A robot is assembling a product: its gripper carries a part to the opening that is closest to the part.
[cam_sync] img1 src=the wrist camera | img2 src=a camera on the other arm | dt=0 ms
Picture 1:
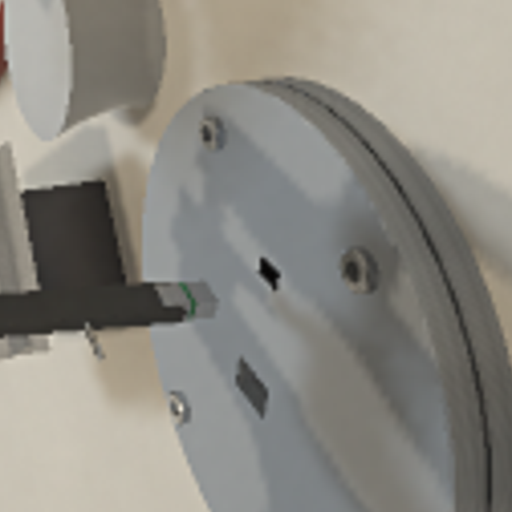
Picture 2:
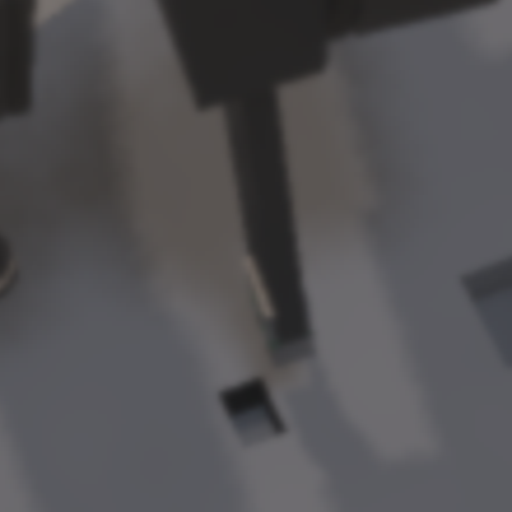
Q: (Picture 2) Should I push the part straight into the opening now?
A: No. Tilt the part's rear end 3° right and 4° away from the camera, pivoting on its tip. Turn it 5° counterclockwise, as seen from its rear end. Move the part 2.8 mm left and 1.0 mm towards the camera. Then slide it straight in.
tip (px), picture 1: [210, 299]
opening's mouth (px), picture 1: [269, 273]
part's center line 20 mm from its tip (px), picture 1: [85, 308]
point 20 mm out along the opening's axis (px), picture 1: [149, 294]
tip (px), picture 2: [285, 334]
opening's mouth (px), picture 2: [252, 412]
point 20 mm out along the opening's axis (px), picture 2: [242, 273]
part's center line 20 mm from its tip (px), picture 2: [264, 202]
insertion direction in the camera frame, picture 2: [-0.02, 0.38, 0.92]
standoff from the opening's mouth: 9.6 mm
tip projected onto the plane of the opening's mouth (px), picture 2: [288, 398]
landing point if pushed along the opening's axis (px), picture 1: [266, 289]
